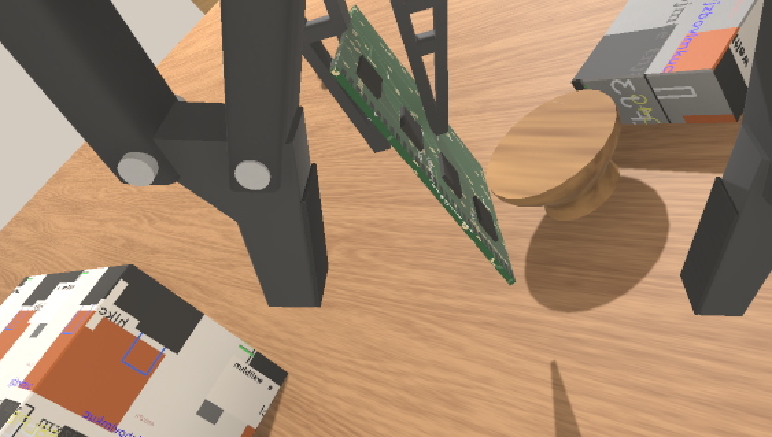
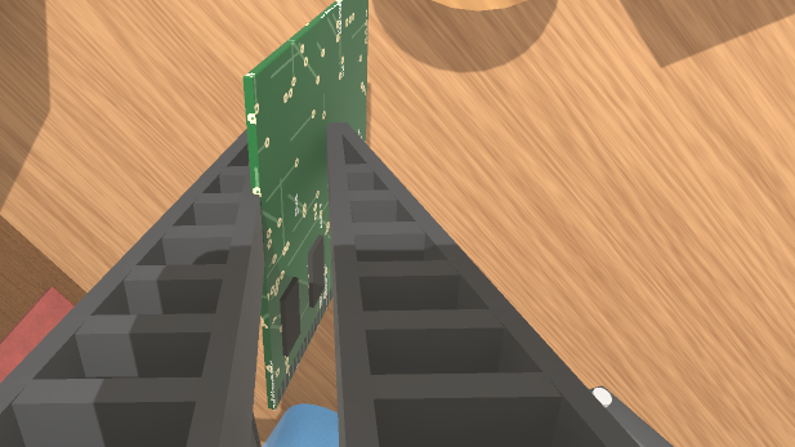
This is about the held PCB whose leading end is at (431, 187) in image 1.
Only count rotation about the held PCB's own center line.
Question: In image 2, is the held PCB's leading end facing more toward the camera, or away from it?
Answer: Away
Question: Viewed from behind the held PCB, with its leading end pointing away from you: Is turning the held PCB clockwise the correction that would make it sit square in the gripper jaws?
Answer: No
